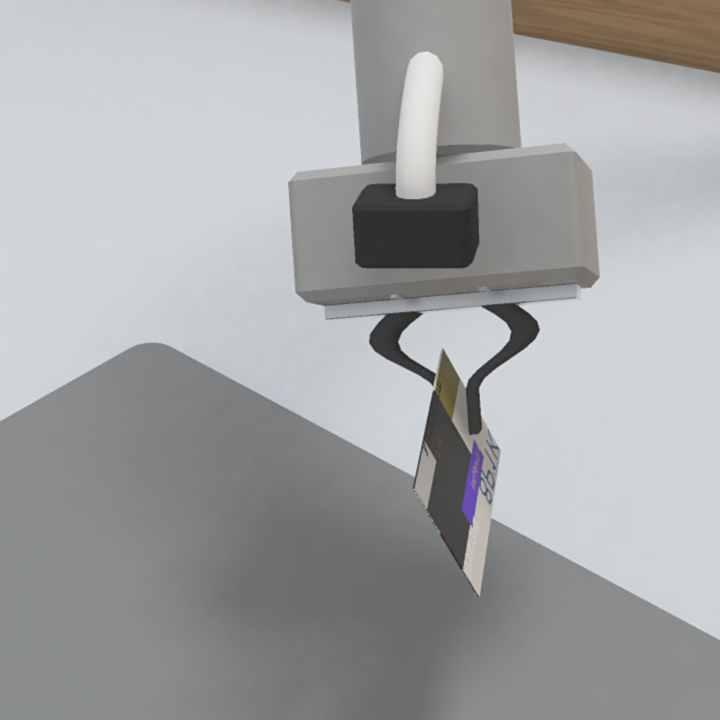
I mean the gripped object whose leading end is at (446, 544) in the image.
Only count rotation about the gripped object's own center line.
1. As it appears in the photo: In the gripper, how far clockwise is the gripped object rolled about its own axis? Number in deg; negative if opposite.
-15

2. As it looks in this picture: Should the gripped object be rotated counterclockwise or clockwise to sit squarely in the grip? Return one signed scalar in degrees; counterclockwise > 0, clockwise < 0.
-15
